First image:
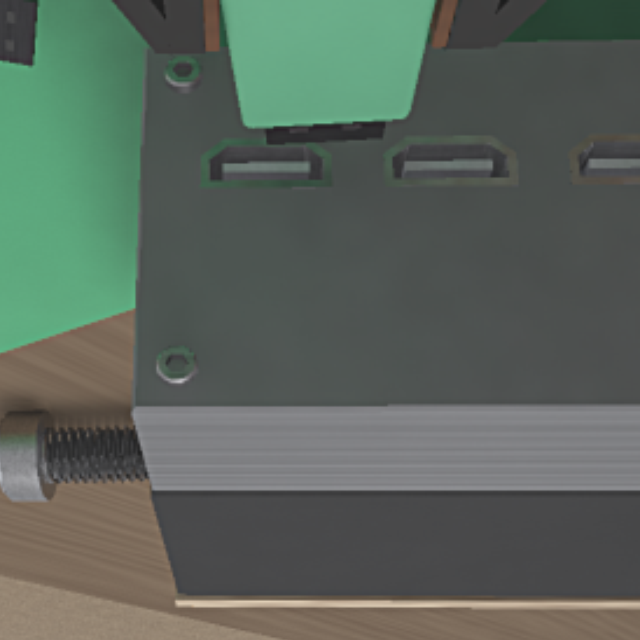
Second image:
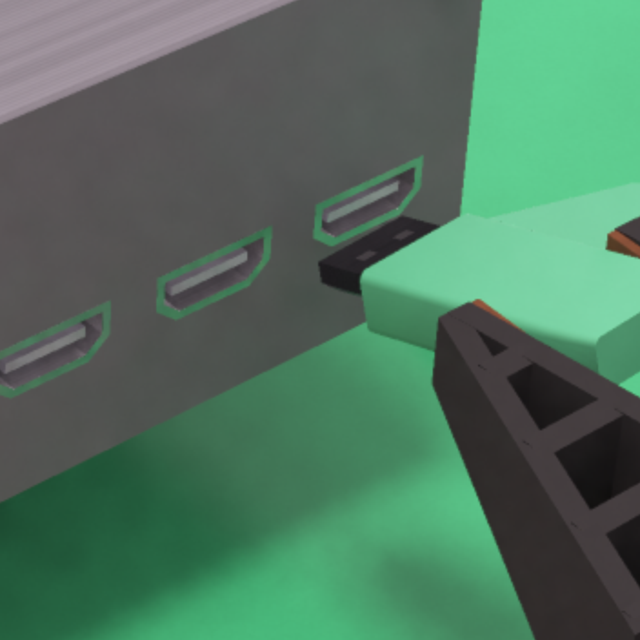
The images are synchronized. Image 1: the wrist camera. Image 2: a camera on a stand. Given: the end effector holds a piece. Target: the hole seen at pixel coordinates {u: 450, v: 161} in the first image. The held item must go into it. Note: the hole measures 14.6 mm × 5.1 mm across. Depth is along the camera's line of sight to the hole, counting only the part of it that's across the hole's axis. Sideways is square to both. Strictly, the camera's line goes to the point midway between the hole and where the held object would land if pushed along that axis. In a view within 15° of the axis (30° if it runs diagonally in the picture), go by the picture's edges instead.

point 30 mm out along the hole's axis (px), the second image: (387, 412)
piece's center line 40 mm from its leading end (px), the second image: (623, 330)
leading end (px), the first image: (324, 124)
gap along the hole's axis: 7 mm
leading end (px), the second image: (361, 255)
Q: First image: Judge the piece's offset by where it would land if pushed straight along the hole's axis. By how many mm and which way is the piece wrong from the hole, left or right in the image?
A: 16 mm left
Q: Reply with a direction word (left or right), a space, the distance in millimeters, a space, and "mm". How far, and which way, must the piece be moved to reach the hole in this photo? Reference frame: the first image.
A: right 16 mm
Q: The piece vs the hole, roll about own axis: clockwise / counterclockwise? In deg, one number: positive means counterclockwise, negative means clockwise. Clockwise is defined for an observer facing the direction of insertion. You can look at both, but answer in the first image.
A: 0
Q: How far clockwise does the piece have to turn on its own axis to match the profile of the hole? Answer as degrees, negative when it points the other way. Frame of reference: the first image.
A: 0
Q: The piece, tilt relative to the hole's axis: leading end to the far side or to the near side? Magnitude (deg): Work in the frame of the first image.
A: far side, 18°
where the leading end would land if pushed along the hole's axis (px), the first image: (319, 161)
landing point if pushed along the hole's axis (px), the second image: (323, 226)
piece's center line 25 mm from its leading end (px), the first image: (326, 15)
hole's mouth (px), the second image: (213, 277)
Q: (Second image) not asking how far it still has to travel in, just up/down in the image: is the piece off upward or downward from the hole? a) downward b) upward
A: b
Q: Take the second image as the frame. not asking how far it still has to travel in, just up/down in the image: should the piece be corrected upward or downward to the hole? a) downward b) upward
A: a
